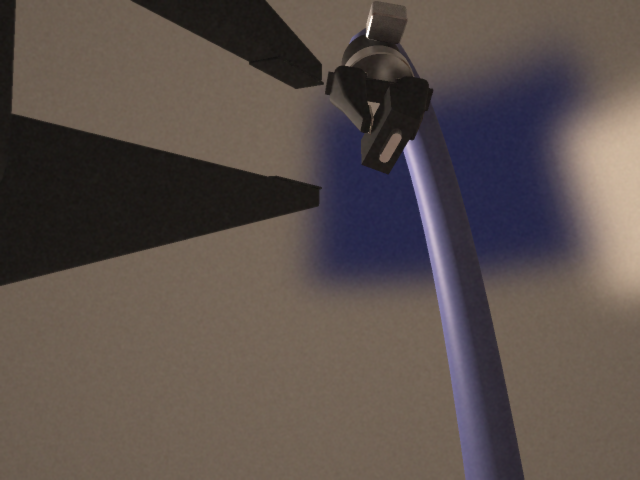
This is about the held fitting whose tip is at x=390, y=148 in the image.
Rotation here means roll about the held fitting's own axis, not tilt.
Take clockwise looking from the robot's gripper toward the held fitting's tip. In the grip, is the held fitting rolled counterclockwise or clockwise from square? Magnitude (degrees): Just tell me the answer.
12.3° counterclockwise
